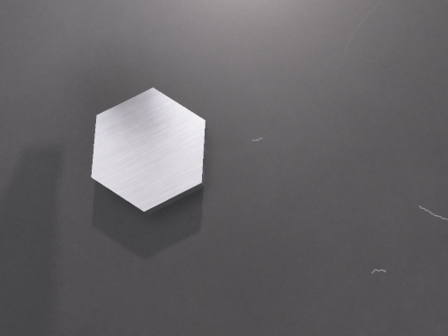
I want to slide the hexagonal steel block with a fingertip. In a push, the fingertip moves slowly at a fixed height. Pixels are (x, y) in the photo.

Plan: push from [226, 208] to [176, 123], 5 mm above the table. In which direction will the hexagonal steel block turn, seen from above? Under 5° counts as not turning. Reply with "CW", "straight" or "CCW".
CCW
